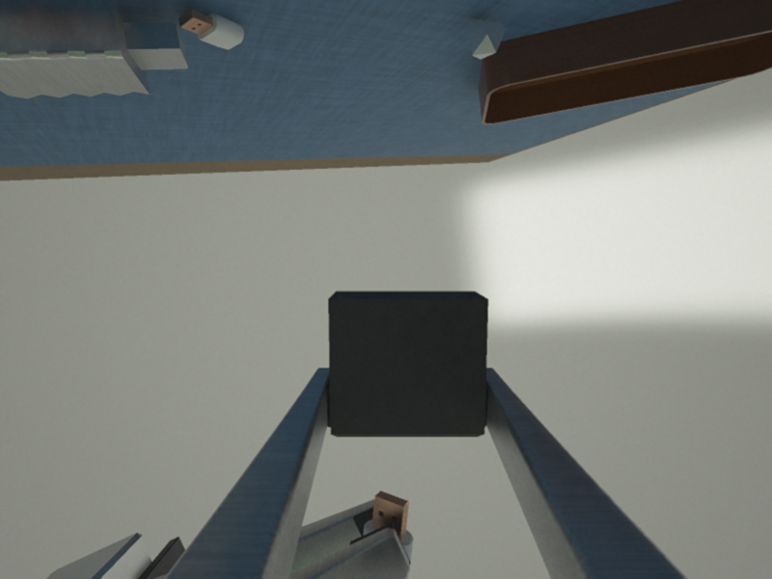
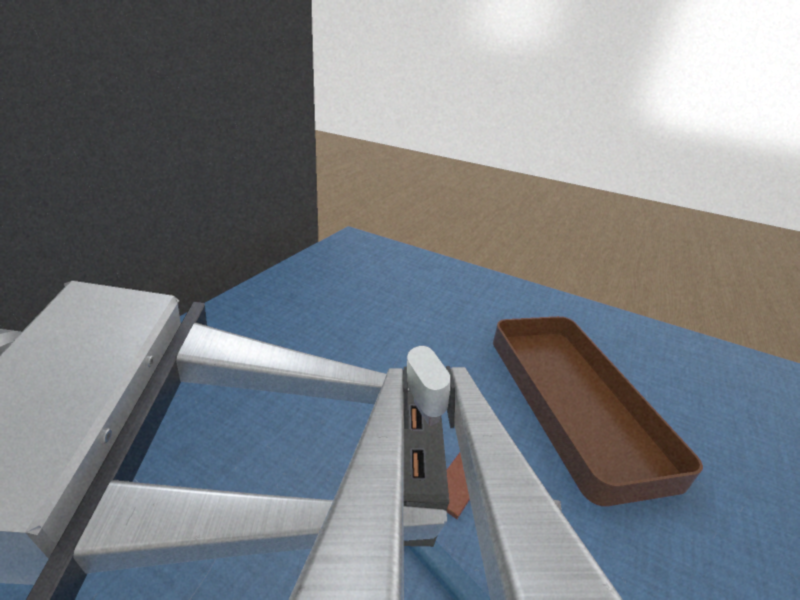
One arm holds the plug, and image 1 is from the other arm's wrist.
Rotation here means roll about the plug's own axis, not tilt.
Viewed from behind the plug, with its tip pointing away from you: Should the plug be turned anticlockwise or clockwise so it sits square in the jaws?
clockwise
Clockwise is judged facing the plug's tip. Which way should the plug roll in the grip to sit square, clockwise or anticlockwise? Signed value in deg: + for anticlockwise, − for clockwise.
28
